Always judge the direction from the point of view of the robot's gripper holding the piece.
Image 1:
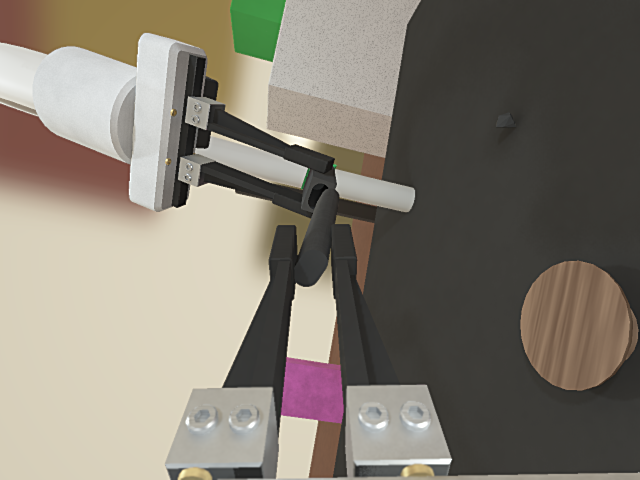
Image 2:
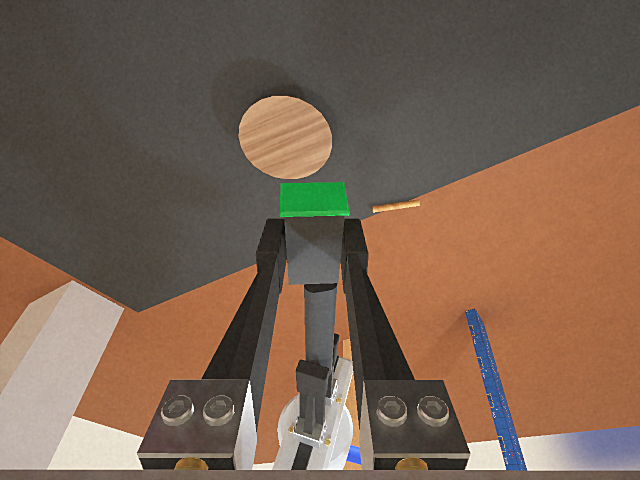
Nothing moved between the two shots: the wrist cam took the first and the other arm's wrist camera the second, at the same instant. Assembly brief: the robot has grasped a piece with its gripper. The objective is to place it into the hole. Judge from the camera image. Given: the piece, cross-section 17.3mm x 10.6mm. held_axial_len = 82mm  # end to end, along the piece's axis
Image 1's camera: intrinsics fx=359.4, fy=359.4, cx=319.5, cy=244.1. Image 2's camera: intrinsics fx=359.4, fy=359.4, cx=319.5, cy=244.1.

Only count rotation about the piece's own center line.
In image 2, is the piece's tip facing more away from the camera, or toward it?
toward
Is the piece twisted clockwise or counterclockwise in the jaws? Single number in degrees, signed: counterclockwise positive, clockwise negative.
-30.9
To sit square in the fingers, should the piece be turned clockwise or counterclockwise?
counterclockwise
